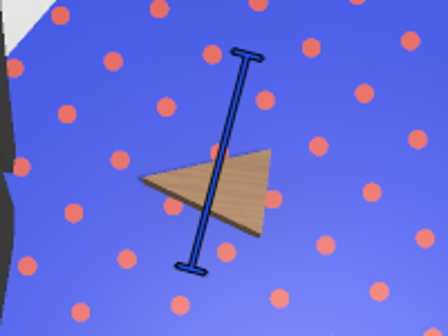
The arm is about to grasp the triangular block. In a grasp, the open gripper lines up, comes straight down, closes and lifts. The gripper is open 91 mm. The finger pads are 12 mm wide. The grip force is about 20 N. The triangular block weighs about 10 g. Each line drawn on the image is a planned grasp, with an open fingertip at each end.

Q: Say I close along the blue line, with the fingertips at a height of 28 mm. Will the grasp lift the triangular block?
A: No.
